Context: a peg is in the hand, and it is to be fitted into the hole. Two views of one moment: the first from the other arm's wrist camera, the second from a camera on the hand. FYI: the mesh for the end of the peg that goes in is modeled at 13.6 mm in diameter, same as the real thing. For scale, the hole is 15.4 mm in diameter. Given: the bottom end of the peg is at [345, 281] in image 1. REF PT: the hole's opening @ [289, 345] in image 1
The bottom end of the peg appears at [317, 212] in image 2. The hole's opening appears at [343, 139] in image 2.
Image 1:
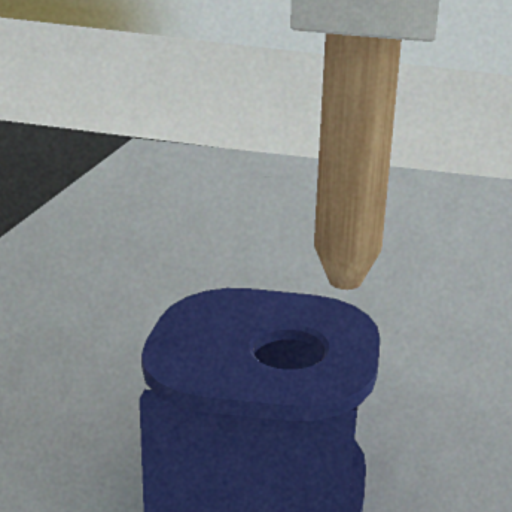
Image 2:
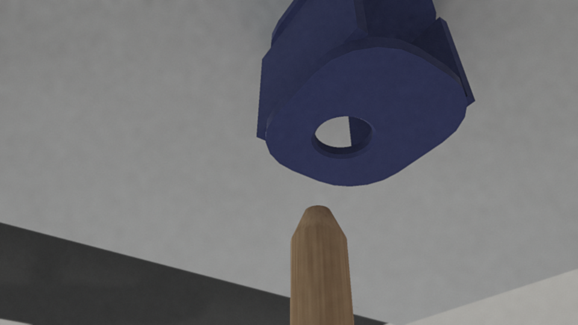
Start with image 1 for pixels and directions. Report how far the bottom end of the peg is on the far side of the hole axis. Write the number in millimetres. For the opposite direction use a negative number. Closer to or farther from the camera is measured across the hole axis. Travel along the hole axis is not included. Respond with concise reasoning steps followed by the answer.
Image 1: tip at [345, 281], hole at [289, 345]
Image 2: tip at [317, 212], hole at [343, 139]
Let g be the gap along the axis, d the offset away from image 1's camera, and s the offset to the right in image 1
s ≈ 10.7 mm
In image 1 it looks 13.0 mm out along the axis: 0.83 g + 0.56 d - 0.02 s = 13.0
In image 2 it looks -8.3 mm across the axis (right is positive): 0.79 d - 0.62 s = -8.3
Solving: g = 17.3 mm, d = -2.1 mm
=> -2.1

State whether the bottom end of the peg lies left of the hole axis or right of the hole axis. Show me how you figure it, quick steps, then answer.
Tip at [345, 281], hole at [289, 345]
Gap along the axis ≈ 17.4 mm
Pushed straight in, it lands at [339, 354]
Its miss has a component of 50.2 px right
Scale that way ≈ 4.69 px/mm
Offset = 50.2 / 4.69 = 10.7 mm
=> Right

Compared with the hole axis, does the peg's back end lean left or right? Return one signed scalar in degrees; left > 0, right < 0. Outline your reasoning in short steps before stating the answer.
Tip at [345, 281]
50 mm back along its center line: [363, 33]
If it were straight, that would be at [365, 33]
The difference has a component of 2.2 px left
At about 5.62 px/mm, that's 2.2 / 5.62 = 0.4 mm
Its back end leans asin(0.4 / 50) = 0° that way
=> 0
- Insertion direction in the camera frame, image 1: [-0.09, 0.92, 0.37]
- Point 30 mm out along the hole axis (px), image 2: [353, 242]
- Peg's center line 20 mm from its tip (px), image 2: [320, 288]
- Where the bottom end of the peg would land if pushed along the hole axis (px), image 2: [315, 158]

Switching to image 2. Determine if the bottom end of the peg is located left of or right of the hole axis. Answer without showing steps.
Left

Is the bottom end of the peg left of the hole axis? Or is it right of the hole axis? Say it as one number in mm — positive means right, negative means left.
-8.0
